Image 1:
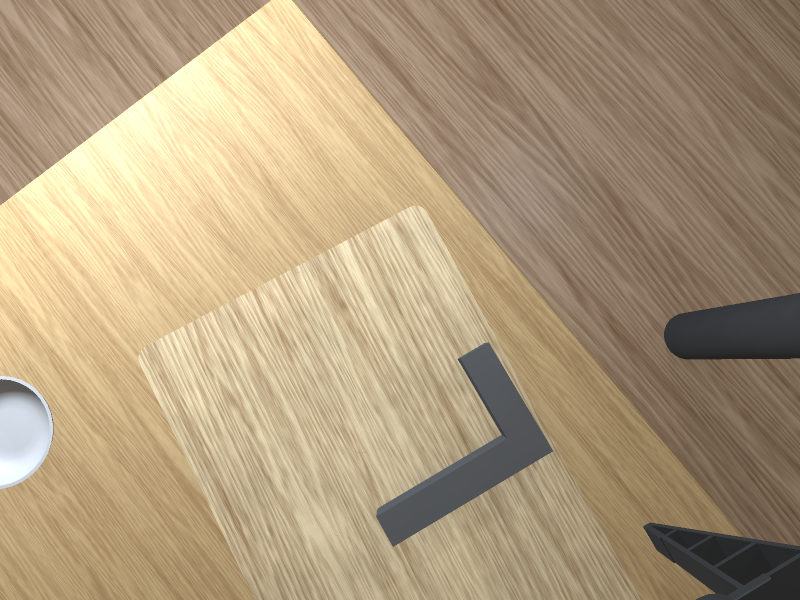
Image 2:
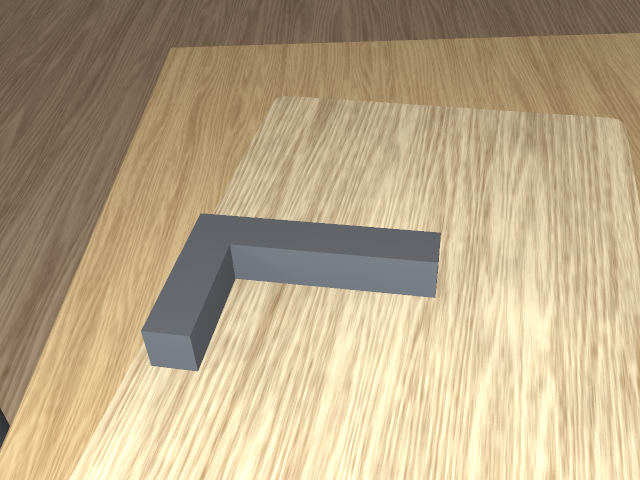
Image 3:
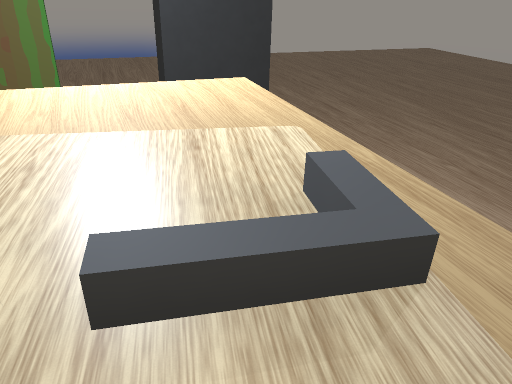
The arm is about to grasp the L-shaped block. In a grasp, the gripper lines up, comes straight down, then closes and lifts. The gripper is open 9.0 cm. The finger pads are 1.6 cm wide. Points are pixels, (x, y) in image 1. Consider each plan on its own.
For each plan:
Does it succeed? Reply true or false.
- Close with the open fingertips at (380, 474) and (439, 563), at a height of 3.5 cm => false
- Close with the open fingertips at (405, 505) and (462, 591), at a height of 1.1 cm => false
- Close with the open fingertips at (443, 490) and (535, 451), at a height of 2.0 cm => false
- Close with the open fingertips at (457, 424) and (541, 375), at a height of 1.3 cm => true
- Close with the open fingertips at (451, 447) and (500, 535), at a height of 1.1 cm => true
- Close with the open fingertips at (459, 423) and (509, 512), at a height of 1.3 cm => true
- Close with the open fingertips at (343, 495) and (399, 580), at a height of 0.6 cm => false
